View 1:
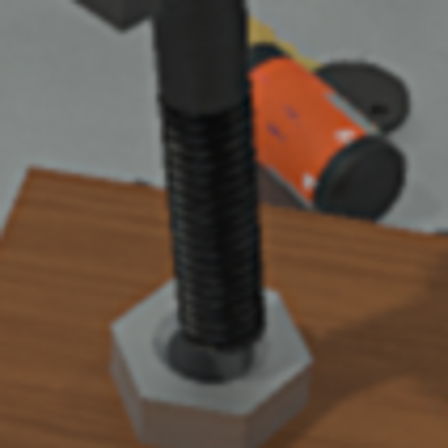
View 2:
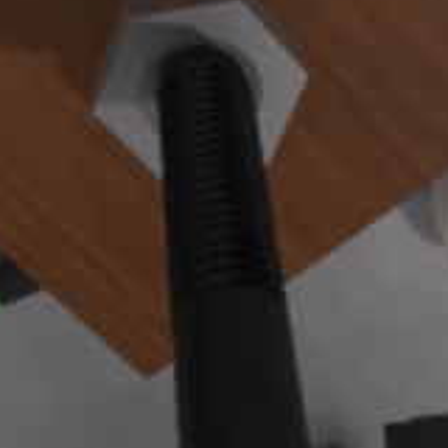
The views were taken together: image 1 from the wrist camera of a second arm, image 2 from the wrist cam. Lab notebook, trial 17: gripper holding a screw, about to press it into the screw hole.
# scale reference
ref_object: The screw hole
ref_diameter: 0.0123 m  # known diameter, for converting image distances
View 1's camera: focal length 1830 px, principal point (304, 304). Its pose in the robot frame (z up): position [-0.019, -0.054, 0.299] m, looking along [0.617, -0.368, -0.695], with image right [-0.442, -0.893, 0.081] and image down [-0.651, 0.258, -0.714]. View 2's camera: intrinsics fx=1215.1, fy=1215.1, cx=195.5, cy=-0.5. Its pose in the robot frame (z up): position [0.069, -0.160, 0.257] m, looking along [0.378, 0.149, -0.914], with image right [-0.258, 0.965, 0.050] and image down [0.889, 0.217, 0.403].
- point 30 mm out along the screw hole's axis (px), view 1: (222, 175)
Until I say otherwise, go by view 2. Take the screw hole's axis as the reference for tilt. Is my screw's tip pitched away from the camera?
No.
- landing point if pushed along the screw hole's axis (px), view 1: (221, 354)
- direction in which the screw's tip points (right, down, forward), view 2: [-0.06, -0.54, 0.84]
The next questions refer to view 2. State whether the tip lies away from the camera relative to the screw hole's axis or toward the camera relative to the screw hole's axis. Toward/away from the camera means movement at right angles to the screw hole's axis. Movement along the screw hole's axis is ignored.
toward
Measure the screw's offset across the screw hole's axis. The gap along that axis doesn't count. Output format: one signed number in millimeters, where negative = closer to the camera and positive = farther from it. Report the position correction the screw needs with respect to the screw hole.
2.5
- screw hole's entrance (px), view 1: (211, 342)
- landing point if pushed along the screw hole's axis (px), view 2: (202, 76)
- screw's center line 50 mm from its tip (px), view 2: (242, 435)
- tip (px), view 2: (205, 93)
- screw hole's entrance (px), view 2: (200, 94)
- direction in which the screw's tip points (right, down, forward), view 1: [0.03, 0.79, 0.61]
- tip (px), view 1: (223, 329)
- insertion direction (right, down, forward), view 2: [-0.05, -0.40, 0.91]
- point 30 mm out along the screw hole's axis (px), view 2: (215, 229)
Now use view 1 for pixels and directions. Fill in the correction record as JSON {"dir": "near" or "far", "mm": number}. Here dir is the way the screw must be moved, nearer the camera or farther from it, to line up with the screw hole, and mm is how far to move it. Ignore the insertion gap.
{"dir": "far", "mm": 2.1}
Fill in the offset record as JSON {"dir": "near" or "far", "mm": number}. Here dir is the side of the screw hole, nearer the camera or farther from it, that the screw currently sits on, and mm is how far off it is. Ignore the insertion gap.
{"dir": "near", "mm": 2.1}
